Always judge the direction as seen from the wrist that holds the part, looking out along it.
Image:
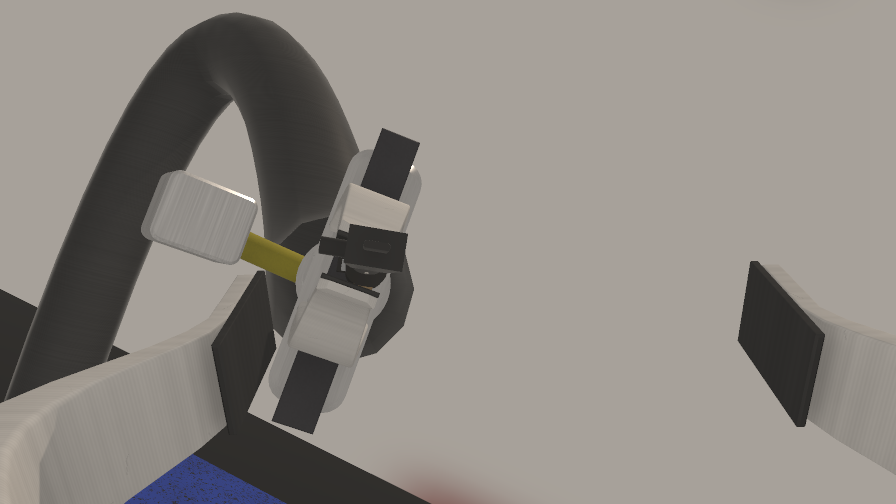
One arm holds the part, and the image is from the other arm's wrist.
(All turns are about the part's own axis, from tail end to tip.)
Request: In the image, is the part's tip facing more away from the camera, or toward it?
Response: Toward

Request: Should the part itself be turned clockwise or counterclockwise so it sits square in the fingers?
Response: Counterclockwise
